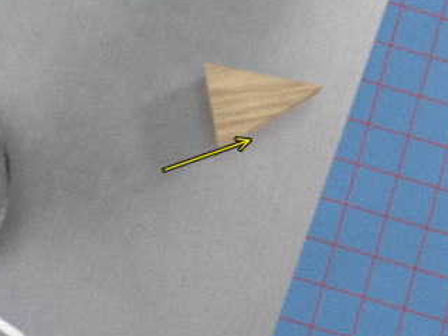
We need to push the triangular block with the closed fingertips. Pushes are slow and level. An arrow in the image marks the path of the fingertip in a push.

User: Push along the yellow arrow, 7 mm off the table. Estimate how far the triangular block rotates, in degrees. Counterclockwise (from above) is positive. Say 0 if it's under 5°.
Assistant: 47
